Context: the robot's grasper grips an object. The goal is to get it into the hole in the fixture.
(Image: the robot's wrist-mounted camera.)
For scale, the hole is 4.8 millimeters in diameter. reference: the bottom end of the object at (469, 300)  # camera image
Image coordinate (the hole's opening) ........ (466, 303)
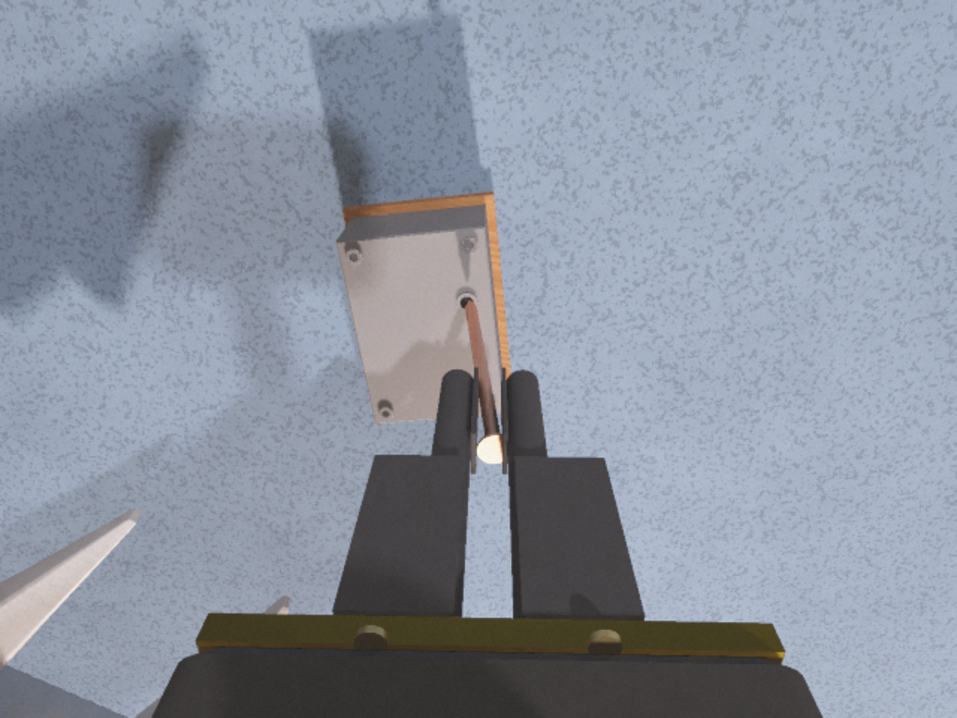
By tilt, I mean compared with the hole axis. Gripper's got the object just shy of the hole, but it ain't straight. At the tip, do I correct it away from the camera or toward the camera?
Away

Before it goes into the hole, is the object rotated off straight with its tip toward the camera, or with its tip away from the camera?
It's rotated with its tip toward the camera.

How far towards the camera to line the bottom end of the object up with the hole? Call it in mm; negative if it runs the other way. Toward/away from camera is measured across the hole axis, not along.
-1.9

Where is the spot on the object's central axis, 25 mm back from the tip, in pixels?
(475, 337)

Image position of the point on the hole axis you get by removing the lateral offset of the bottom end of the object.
(466, 305)

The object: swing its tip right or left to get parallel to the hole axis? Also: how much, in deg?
7° right

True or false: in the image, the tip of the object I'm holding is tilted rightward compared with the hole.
False

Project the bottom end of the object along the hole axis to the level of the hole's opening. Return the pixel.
(469, 298)

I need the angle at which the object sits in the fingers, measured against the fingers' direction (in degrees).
8

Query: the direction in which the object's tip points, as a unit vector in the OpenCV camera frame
[-0.09, -0.53, 0.84]

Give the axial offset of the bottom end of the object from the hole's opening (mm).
1.8

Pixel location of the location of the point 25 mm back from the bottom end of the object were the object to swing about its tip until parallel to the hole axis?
(466, 331)

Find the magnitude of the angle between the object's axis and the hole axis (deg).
8
